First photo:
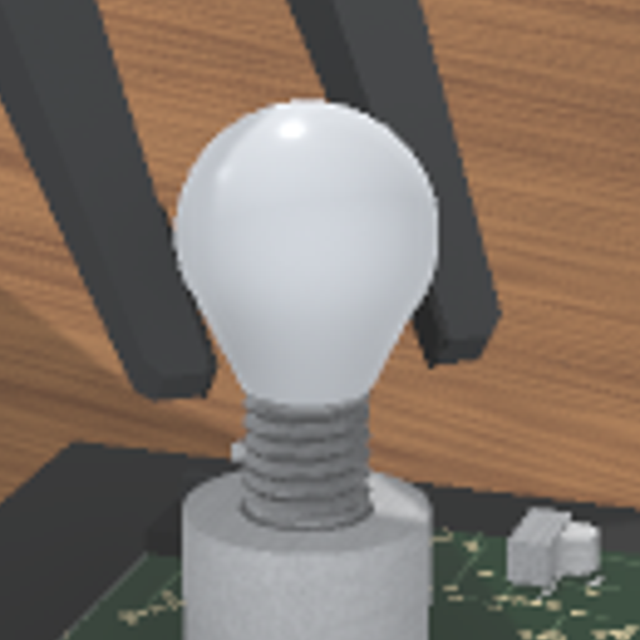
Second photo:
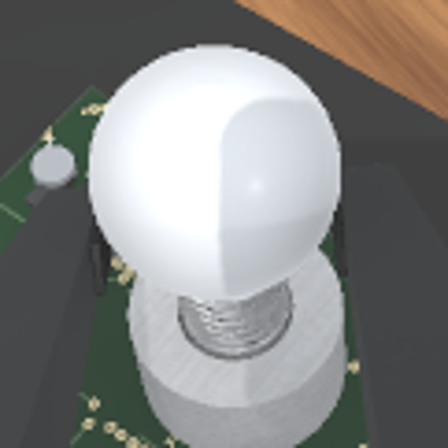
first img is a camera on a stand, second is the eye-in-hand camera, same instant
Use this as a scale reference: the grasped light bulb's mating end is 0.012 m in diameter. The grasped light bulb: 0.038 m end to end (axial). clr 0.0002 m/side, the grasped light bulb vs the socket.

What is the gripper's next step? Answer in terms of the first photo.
It's lined up and straight, so guide it straight in.
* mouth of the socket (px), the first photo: [306, 507]
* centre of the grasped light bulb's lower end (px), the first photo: [306, 506]
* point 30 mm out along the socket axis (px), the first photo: [306, 196]
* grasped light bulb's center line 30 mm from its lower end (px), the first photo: [307, 194]
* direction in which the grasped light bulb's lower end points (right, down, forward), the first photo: [0.00, 0.96, 0.29]
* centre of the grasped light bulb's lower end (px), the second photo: [235, 307]
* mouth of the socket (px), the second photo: [235, 308]
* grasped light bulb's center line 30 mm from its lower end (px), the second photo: [211, 151]
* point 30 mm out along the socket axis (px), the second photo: [211, 152]
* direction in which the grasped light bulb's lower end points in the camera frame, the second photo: [0.10, 0.60, 0.80]
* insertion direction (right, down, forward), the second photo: [0.10, 0.59, 0.80]
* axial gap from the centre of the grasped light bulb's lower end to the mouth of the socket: 0.2 mm
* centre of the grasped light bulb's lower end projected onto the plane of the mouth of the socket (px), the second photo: [235, 308]
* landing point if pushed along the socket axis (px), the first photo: [306, 507]
